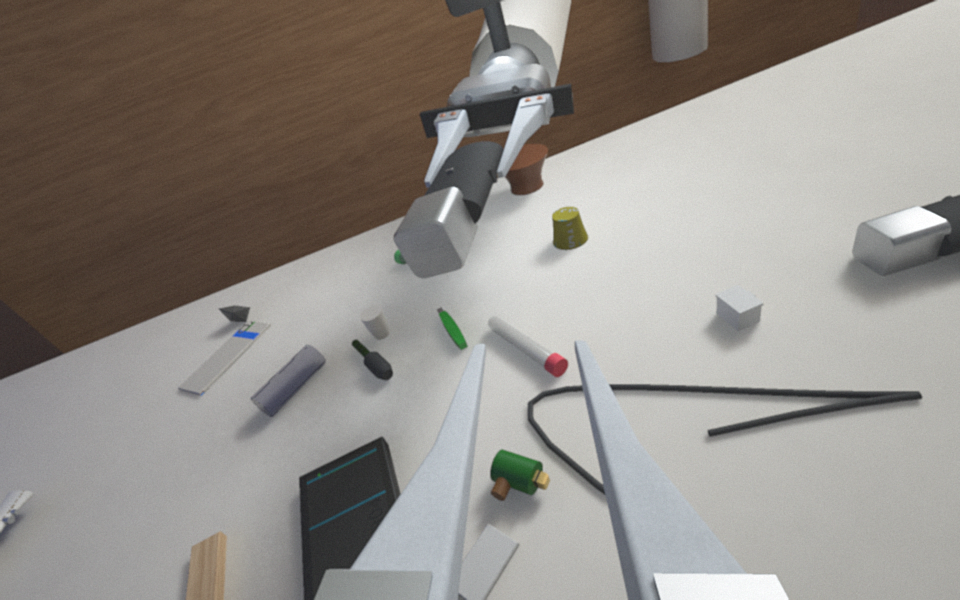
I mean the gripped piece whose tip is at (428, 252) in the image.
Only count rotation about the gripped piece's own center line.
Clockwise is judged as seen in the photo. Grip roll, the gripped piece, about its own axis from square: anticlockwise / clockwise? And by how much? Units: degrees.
11 degrees anticlockwise
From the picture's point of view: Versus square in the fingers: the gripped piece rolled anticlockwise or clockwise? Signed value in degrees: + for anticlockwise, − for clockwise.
11
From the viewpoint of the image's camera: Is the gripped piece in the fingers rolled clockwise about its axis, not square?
No
